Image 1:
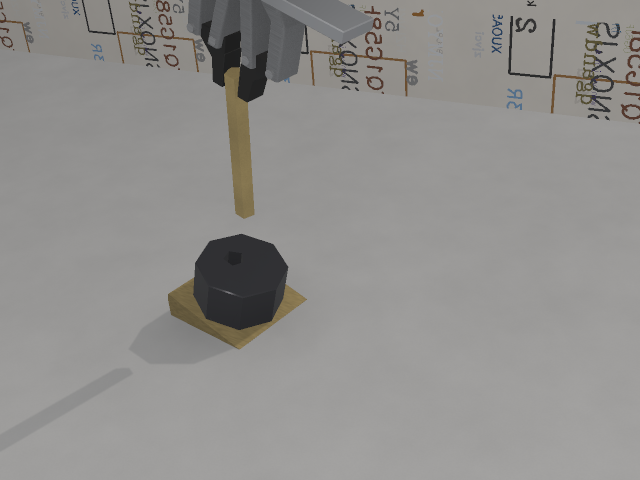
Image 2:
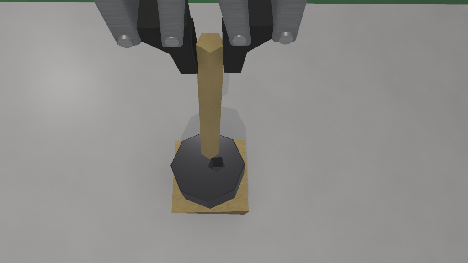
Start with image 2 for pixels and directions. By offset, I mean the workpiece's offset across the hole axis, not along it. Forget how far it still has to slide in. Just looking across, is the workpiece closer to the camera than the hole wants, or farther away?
closer
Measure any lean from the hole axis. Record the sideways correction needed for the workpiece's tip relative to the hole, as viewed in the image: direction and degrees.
Right, 5°
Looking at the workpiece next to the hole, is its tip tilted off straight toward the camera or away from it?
Its tip is tilted off toward the camera.
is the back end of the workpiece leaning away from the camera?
yes
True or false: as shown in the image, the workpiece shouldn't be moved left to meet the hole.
True
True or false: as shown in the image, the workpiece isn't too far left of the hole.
False
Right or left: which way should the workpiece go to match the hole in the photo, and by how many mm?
Right, 2.8 mm
